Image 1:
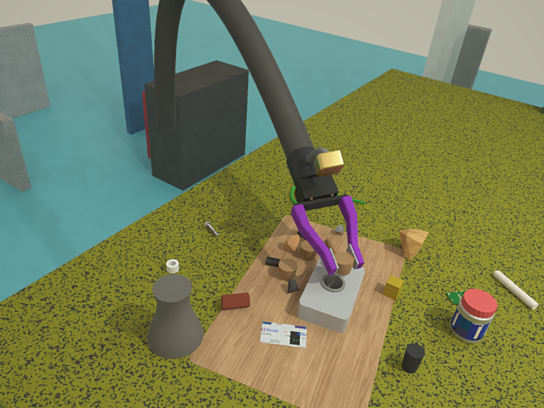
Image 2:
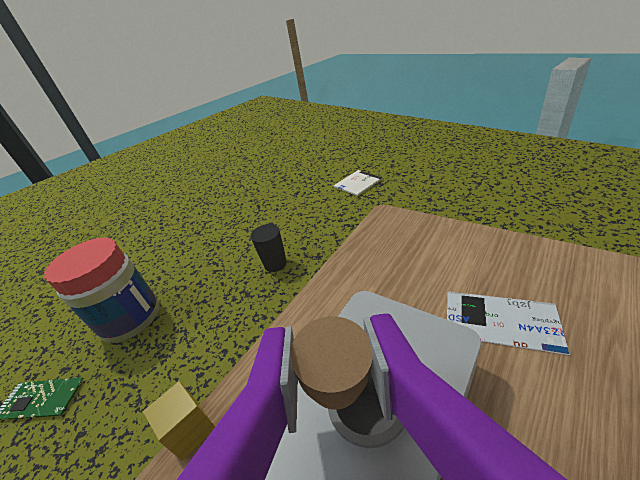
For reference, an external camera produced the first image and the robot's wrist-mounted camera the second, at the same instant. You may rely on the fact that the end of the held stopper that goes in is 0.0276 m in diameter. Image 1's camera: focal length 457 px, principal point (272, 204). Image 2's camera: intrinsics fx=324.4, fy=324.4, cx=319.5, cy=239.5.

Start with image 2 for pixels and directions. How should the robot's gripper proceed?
Tilt the held stopper's top 4° to the left and 3° further from the camera, pivoting on its bottom. Shift the held stopper 12 mm to the right. Then guide it straight in.
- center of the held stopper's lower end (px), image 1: (342, 270)
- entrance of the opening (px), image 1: (333, 282)
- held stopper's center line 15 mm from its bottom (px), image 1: (343, 262)
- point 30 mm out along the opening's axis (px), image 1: (336, 266)
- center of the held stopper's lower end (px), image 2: (334, 382)
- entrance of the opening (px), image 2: (367, 399)
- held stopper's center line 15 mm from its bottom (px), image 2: (332, 363)
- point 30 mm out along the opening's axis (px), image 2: (361, 363)
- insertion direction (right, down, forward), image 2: [0.16, 0.77, 0.61]
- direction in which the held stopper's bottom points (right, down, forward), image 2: [0.09, 0.75, 0.66]
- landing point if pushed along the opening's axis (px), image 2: (340, 404)
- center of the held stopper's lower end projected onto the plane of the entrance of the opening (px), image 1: (340, 280)
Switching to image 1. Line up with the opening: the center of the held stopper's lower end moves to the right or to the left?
left
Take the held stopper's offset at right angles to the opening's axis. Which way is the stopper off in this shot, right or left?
It's off to the right.
